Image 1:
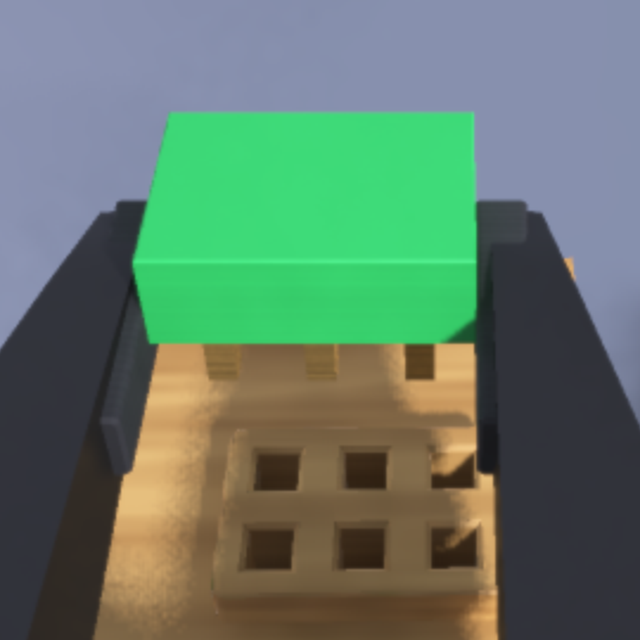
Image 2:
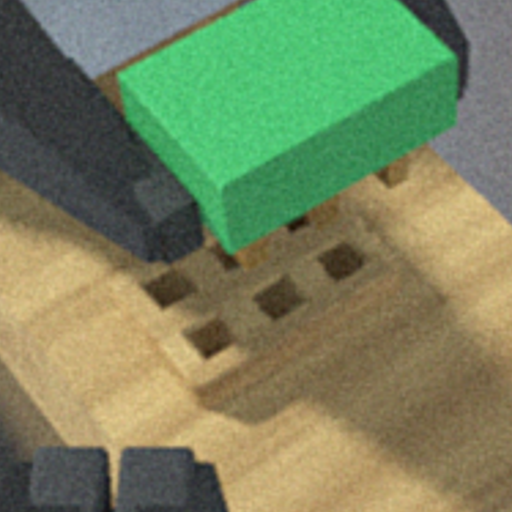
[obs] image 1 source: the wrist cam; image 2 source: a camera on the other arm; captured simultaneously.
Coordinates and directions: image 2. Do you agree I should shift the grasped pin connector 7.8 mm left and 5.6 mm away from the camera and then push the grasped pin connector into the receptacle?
Yes. It's already straight, so go ahead.

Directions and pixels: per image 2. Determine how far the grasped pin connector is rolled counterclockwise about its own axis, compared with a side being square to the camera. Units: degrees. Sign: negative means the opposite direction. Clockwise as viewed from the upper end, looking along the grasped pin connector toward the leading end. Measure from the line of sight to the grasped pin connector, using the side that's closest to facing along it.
30
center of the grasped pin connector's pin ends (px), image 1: (326, 331)
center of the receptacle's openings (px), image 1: (363, 505)
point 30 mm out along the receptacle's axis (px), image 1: (352, 359)
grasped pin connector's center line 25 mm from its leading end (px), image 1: (313, 186)
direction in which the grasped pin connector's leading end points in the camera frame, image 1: [0.00, 0.76, 0.65]
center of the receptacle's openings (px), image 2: (254, 271)
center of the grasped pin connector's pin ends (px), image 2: (298, 190)
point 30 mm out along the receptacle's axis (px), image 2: (238, 143)
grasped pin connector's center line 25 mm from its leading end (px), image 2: (287, 68)
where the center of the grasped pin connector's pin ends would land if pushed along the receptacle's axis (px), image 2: (308, 295)
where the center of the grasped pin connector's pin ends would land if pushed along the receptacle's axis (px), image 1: (336, 451)
